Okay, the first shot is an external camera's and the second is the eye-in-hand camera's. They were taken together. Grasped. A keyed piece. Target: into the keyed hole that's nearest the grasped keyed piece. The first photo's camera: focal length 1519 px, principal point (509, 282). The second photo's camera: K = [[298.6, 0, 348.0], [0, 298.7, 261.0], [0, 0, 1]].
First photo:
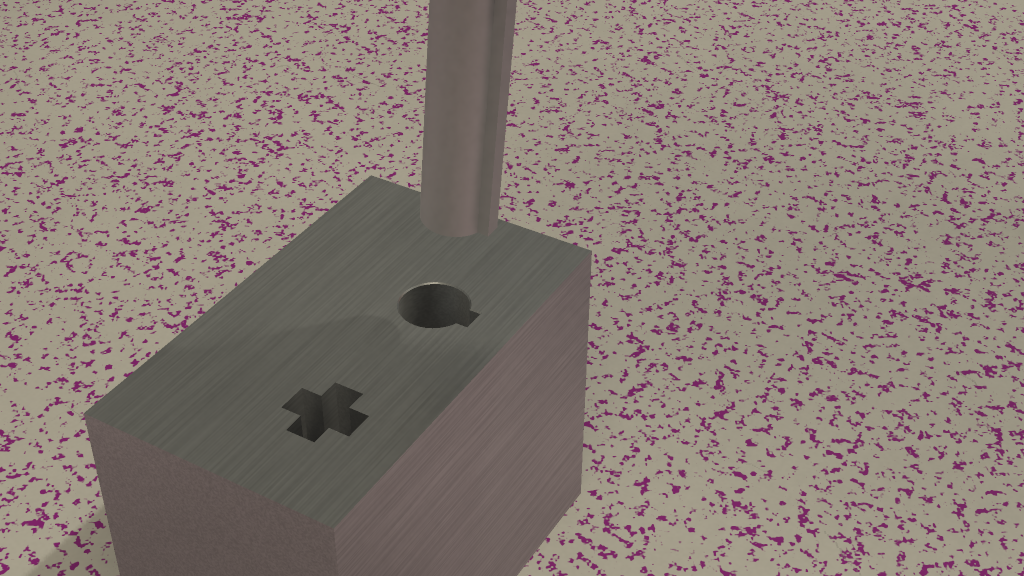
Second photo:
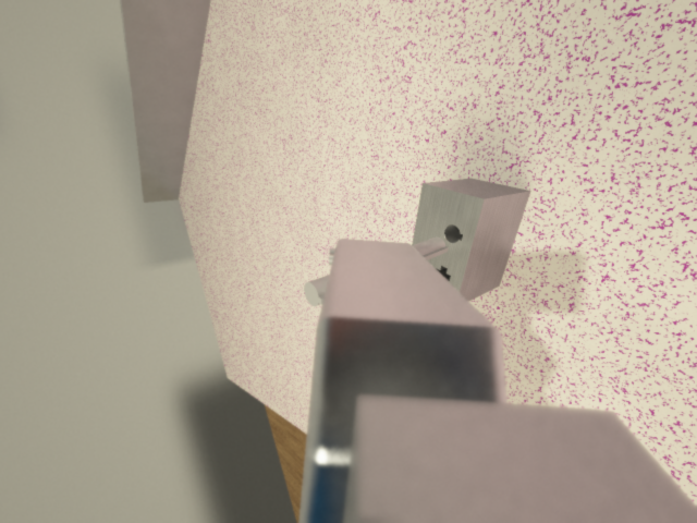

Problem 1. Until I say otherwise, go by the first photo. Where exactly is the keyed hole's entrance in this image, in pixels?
(434, 304)
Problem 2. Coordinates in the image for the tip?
(454, 215)
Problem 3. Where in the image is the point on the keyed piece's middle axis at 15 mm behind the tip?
(459, 121)
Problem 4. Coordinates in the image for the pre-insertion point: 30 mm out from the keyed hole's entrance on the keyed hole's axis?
(428, 122)
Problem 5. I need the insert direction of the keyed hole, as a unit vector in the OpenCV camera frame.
[0.00, 0.80, 0.61]
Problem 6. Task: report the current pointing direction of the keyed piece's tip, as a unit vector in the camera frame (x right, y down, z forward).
[-0.07, 0.76, 0.64]
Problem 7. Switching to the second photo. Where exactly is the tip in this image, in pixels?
(437, 245)
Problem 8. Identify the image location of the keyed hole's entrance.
(452, 234)
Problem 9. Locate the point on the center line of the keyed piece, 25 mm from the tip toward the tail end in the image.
(407, 257)
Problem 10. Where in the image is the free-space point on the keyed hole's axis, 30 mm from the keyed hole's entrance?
(415, 243)
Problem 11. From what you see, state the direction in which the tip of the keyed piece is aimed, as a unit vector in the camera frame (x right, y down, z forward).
[0.75, -0.25, 0.61]
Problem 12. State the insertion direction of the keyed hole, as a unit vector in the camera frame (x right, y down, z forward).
[0.80, -0.21, 0.56]
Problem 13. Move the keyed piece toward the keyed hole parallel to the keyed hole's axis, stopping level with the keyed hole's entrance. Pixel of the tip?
(458, 239)
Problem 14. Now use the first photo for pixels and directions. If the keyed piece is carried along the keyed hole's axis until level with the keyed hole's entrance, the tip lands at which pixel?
(456, 321)
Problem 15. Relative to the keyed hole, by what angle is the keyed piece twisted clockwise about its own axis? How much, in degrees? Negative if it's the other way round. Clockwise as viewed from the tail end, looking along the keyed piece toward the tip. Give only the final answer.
0
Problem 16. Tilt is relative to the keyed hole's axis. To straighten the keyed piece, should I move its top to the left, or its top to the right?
Top to the left
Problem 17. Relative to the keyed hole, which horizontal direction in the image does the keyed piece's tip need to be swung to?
Right
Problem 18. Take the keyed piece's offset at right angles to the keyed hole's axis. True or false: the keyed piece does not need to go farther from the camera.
False
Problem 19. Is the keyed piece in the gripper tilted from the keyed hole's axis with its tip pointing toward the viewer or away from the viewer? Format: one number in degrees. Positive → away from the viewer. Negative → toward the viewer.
3
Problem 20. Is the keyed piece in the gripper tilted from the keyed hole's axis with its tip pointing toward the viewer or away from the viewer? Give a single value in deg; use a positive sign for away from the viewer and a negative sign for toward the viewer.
3
